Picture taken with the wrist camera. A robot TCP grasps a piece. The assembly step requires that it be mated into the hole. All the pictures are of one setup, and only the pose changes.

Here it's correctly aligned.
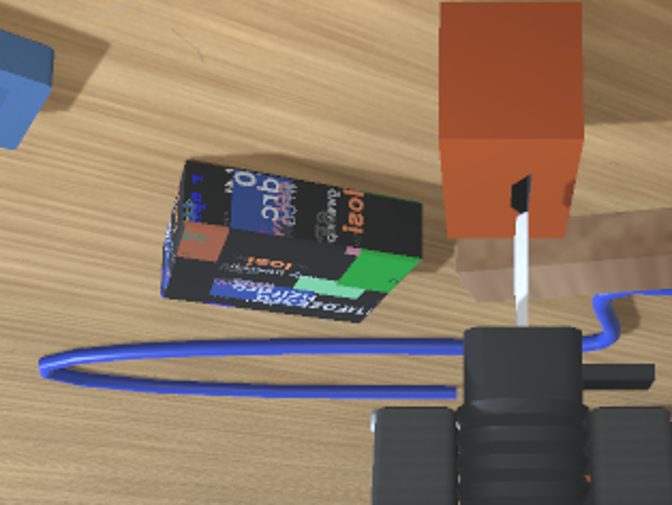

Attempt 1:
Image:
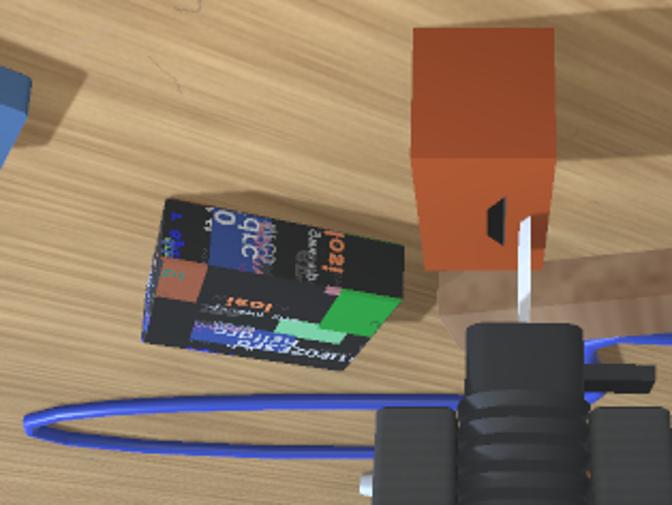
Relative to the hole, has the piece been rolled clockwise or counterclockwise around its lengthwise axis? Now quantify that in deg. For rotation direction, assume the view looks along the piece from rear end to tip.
0.0 degrees
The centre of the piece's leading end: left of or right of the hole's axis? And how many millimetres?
4 mm right
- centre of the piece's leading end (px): (524, 233)

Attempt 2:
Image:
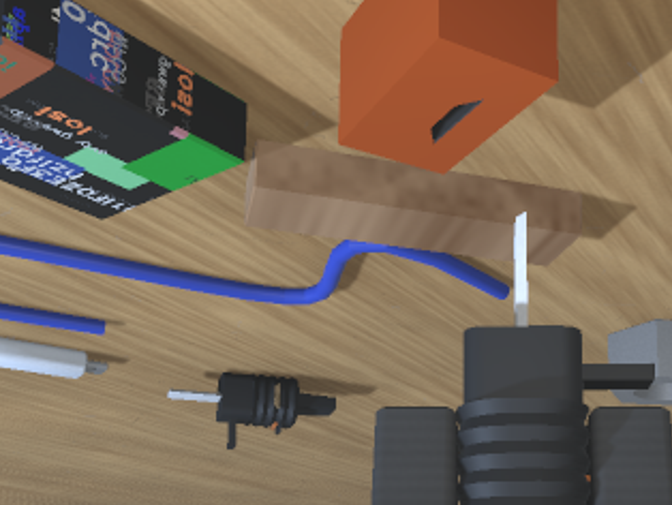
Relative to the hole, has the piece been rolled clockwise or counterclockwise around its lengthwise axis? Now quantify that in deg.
32.0 degrees counterclockwise
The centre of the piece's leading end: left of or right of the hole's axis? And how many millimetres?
9 mm right
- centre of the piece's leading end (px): (519, 227)

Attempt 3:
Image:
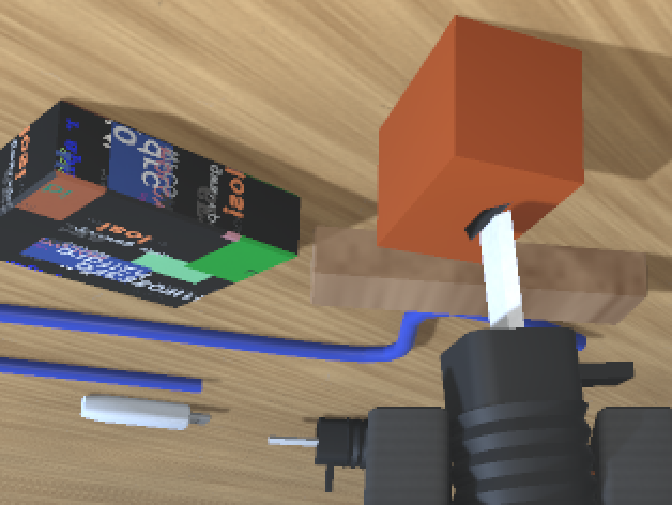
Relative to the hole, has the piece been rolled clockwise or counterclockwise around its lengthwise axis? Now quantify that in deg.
4.5 degrees counterclockwise
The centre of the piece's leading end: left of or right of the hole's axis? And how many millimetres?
1 mm right
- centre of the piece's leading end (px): (492, 224)
